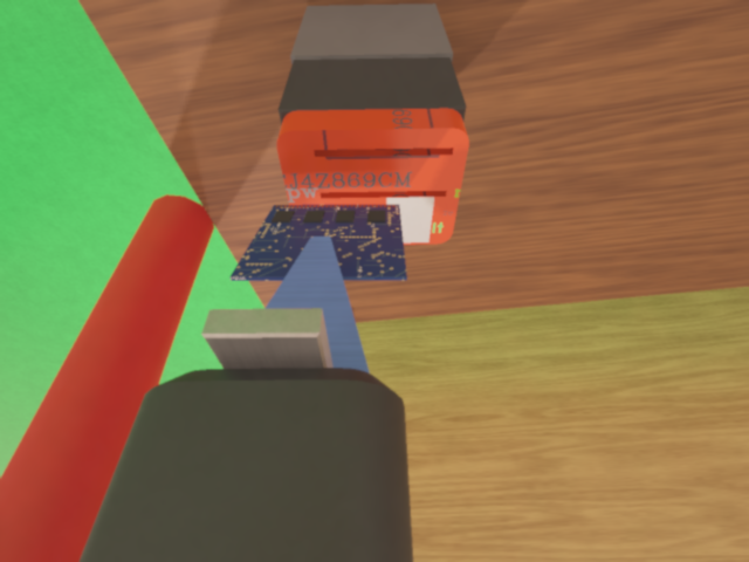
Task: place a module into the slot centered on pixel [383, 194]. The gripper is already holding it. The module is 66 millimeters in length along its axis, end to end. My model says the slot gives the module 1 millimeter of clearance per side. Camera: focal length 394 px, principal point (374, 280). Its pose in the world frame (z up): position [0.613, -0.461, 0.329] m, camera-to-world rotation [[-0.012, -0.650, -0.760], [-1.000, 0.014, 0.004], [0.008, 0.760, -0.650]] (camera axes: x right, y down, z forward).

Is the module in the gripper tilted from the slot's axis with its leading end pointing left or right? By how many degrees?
2 degrees right
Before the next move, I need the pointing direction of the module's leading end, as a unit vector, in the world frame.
[-0.29, -0.02, -0.96]
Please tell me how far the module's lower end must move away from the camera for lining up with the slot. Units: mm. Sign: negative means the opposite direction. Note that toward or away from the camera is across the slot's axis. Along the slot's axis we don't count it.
-1
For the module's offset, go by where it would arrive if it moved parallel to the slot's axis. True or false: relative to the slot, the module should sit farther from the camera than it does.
False
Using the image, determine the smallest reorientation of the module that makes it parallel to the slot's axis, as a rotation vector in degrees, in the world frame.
[1, -17, 0]
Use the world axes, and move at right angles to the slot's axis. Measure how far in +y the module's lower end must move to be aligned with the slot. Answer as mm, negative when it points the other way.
-23
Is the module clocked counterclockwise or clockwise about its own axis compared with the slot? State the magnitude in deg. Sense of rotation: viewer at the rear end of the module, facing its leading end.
0 degrees
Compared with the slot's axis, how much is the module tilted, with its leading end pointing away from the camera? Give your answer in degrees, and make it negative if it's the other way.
+17
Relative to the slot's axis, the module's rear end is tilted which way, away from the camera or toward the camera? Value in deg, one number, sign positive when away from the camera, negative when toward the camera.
-17
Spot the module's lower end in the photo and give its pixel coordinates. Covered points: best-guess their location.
(336, 205)
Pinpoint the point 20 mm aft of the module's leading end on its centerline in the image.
(332, 222)
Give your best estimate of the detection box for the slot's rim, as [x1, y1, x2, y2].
[319, 190, 447, 198]
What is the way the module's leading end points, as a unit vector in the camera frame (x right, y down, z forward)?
[0.01, -0.54, 0.84]
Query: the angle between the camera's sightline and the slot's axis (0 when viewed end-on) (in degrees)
37
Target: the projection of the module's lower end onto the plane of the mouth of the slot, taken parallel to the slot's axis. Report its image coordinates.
(337, 195)
